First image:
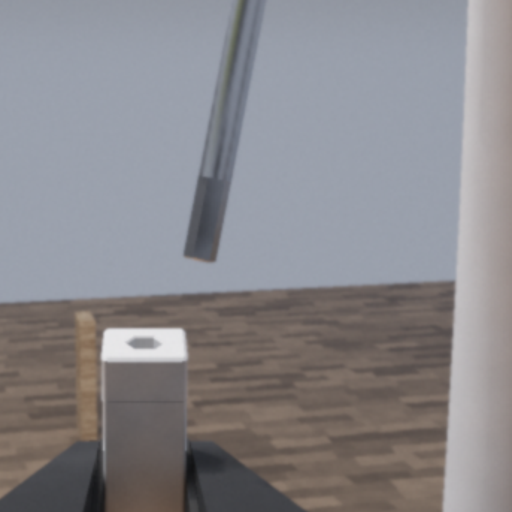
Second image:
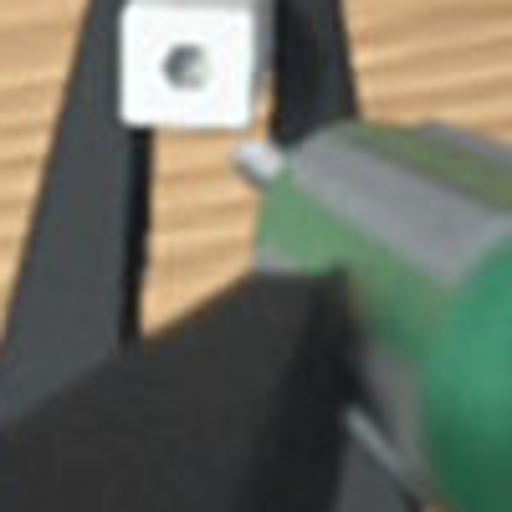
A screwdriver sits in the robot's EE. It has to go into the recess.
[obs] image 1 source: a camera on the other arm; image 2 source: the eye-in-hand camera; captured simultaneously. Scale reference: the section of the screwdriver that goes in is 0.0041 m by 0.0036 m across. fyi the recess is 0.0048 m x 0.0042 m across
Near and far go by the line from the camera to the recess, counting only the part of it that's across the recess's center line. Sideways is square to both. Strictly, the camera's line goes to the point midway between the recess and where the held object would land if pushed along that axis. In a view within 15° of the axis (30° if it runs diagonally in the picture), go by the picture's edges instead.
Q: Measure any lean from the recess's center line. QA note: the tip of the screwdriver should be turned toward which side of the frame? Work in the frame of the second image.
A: Right
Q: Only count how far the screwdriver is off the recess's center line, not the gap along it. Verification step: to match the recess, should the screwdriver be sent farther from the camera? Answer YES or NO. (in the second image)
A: NO
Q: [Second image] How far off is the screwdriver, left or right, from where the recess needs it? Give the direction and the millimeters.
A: 7 mm right
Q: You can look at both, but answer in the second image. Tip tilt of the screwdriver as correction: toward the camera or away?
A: As correction, the tip should be tilted 17° toward the camera.
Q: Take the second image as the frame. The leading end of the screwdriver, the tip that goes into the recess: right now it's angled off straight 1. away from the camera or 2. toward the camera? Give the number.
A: 1
